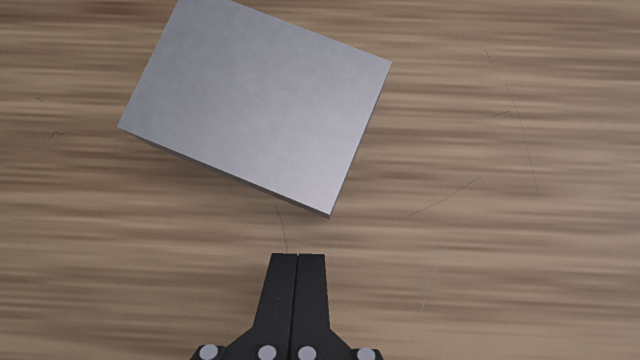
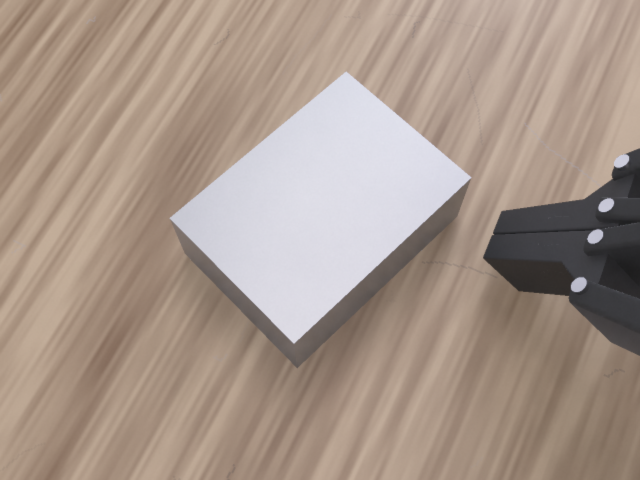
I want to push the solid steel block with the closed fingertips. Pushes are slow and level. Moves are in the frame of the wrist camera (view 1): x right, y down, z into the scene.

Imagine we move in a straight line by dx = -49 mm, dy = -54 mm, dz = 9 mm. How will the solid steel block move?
It slides, and turns clockwise by about 20° (seen from above).

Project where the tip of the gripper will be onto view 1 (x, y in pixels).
(165, 124)
